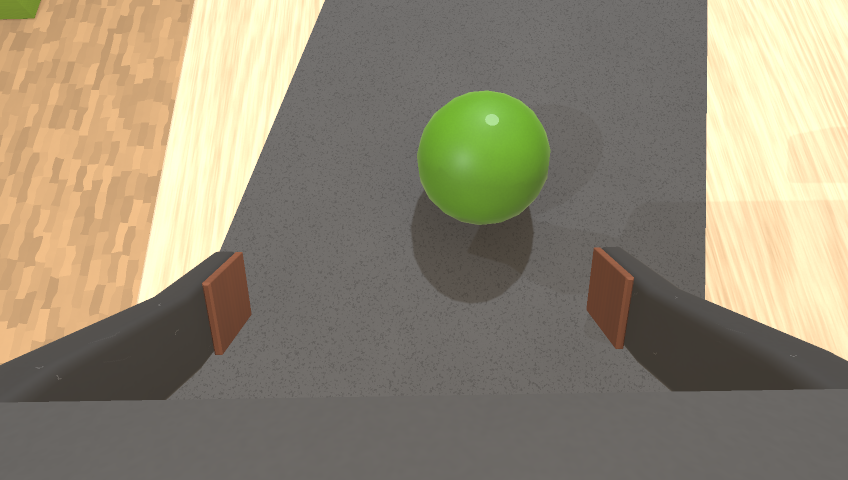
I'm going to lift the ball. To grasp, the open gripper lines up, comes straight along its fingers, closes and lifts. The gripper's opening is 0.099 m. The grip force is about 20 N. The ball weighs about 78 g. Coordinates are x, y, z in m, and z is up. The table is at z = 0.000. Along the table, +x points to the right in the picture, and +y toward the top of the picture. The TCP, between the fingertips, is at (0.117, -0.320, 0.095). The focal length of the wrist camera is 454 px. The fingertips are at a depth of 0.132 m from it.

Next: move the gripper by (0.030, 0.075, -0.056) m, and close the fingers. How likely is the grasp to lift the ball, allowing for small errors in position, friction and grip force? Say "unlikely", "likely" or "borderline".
likely

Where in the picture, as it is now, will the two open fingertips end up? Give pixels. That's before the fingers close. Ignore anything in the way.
(378, 159) and (591, 157)

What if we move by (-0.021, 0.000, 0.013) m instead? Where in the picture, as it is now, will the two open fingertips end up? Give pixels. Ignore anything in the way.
(149, 269) and (527, 264)

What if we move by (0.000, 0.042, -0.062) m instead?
(309, 231) and (529, 228)

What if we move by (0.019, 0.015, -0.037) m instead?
(337, 271) and (598, 268)
